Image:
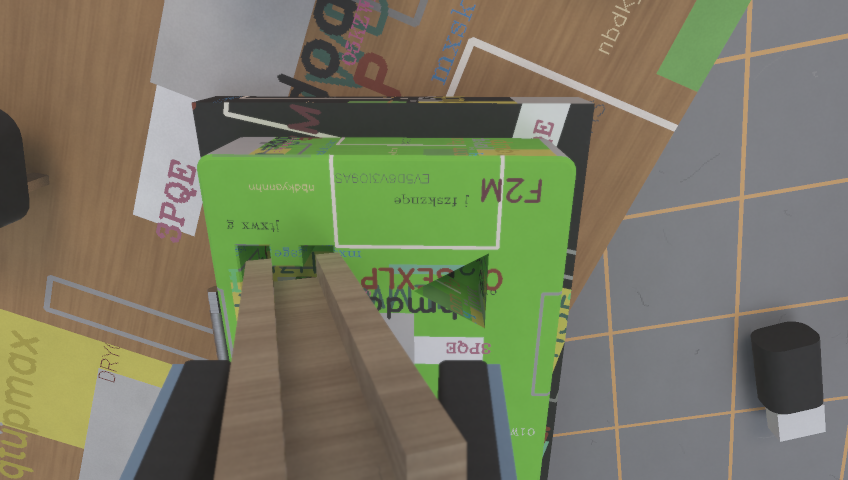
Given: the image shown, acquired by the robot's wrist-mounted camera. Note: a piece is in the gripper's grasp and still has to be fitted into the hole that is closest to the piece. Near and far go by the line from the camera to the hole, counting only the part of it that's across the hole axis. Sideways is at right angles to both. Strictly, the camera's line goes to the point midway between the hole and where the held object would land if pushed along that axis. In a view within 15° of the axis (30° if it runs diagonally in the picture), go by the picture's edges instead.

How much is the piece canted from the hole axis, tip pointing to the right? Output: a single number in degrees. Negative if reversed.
-11
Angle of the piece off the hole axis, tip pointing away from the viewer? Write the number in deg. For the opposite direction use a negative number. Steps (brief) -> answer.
Tip at (297, 299)
50 mm back along its center line: (311, 370)
If it were straight, that would be at (237, 412)
The difference has a component of 58.7 px toward the viewer
At about 3.73 px/mm, that's 58.7 / 3.73 = 15.7 mm
Its rear end leans asin(15.7 / 50) = 18° that way, so its tip points away from the viewer
So: 18
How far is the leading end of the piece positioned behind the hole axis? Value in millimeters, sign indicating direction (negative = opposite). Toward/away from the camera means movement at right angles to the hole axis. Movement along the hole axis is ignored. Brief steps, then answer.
Tip at (297, 299), hole at (289, 289)
Gap along the axis ≈ 8.0 mm
Pushed straight in, it lands at (303, 287)
Its miss has a component of 8.2 px toward the viewer
Scale that way ≈ 2.68 px/mm
Offset = 8.2 / 2.68 = 3.1 mm
So: -3.1
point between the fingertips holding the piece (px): (340, 387)
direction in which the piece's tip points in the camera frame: [-0.30, -0.18, 0.94]
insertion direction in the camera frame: [0.03, -0.37, 0.93]
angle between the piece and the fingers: 33°
